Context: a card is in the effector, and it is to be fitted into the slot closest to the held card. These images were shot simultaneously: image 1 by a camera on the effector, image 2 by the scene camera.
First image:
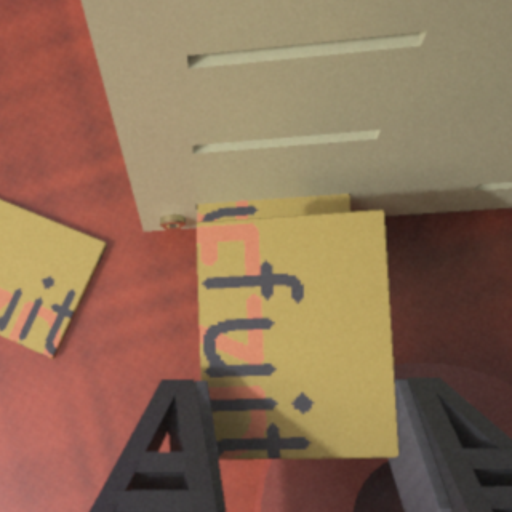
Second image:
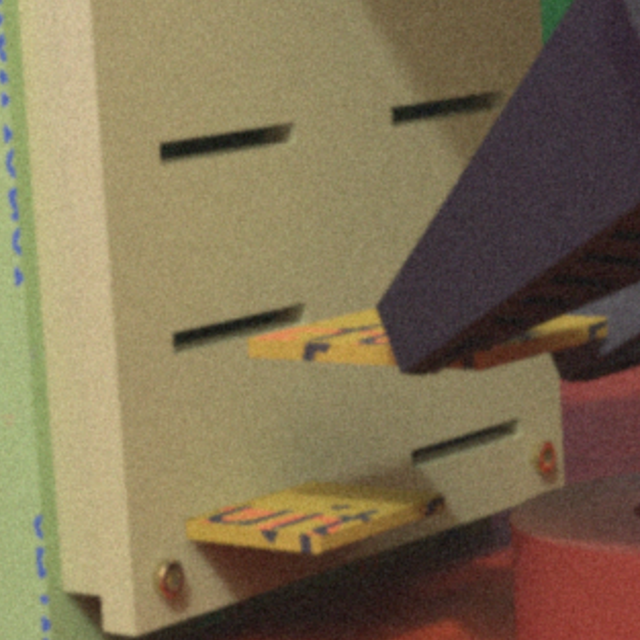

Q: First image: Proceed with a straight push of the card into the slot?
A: Yes. It's lined up and straight, so slide it straight in.

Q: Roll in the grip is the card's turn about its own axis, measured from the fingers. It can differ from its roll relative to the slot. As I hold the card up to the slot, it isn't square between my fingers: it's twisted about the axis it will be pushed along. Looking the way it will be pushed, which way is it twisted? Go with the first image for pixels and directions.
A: Counterclockwise

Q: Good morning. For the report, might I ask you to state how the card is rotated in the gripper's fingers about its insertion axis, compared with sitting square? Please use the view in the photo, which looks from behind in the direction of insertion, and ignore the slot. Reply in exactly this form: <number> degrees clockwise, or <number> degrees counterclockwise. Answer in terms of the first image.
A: 11 degrees counterclockwise
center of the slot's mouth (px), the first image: [283, 142]
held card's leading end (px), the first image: [287, 218]
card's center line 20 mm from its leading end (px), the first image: [293, 366]
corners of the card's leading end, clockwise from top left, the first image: [196, 221], [383, 209], [379, 215], [196, 226]
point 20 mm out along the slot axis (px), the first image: [290, 286]
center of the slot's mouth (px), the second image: [241, 327]
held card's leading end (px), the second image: [313, 331]
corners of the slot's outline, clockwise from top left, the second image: [172, 332], [306, 302], [307, 323], [173, 355]
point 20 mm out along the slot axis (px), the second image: [378, 334]
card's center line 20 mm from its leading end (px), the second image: [456, 338]
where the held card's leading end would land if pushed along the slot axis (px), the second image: [241, 327]
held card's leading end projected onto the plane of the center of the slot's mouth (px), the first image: [283, 142]
